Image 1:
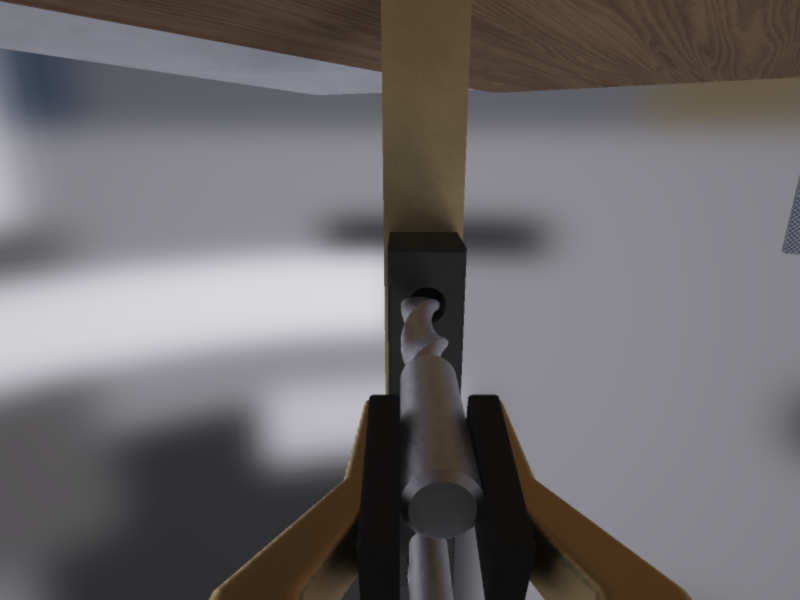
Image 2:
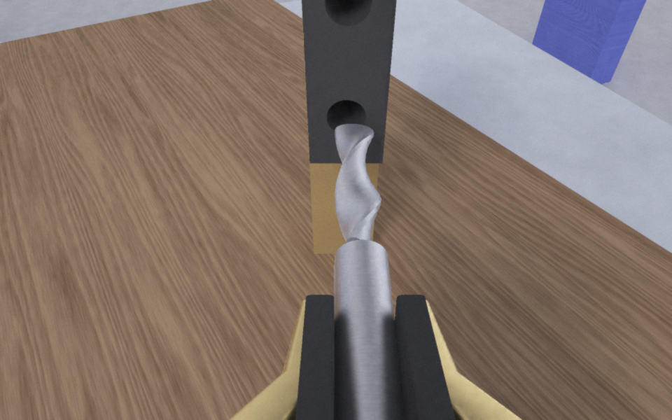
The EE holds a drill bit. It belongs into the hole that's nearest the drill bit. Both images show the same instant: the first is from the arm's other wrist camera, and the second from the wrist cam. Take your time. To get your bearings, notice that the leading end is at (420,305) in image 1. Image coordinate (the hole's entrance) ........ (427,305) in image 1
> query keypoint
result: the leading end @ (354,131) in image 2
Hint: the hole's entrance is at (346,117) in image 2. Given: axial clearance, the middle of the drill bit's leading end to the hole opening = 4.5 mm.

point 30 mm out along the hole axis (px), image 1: (432,344)
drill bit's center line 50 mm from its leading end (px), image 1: (428,385)
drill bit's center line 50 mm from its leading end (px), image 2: (361,266)
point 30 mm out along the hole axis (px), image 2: (348,183)
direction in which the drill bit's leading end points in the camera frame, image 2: [0.00, -0.68, 0.73]
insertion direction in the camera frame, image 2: [0.00, -0.68, 0.73]
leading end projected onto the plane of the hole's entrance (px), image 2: (353,122)
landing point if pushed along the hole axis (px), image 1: (419,300)
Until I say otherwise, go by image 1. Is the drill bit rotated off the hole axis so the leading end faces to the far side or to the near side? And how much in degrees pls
0°
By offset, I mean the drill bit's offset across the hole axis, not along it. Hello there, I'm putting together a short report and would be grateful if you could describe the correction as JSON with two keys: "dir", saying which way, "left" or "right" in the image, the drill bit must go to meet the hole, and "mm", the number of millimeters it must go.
{"dir": "right", "mm": 2}
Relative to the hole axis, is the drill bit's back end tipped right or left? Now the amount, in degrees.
0°
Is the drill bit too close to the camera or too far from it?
Too close
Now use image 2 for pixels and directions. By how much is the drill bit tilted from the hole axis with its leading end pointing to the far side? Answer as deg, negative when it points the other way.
0
